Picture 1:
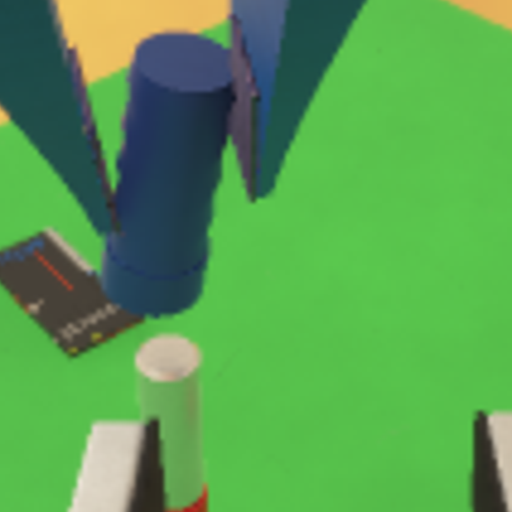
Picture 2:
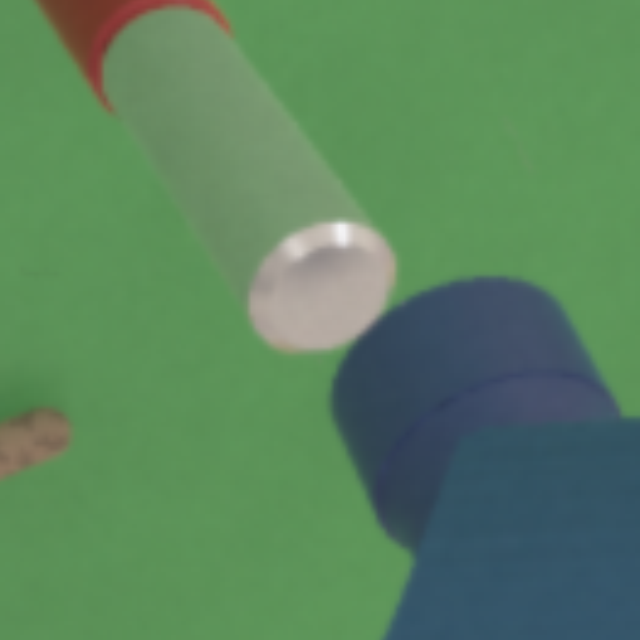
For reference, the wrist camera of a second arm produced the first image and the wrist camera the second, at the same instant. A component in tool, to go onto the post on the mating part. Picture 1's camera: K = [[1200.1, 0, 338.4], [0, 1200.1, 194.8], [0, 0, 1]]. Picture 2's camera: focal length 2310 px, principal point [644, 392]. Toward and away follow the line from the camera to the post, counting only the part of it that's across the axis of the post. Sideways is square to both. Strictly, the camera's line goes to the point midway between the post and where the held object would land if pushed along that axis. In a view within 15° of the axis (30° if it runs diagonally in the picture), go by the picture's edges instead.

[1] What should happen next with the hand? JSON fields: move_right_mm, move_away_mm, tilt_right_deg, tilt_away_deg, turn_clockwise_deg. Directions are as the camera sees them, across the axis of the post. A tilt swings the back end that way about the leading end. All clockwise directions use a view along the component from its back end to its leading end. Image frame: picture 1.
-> {"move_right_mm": 2.0, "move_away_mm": -3.5, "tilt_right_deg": -9, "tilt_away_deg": 4, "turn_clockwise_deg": 0}
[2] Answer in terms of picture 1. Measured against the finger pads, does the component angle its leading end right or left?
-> left
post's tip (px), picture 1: [168, 352]
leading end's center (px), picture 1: [151, 281]
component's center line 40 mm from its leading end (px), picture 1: [181, 93]
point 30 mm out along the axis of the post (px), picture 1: [160, 221]
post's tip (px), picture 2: [329, 297]
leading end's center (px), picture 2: [451, 370]
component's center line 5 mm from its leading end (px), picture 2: [477, 420]
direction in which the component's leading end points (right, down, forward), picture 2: [-0.39, -0.68, 0.61]
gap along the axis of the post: 1.41 cm
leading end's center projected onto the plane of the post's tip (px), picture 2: [373, 264]
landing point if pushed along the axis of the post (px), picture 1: [155, 339]
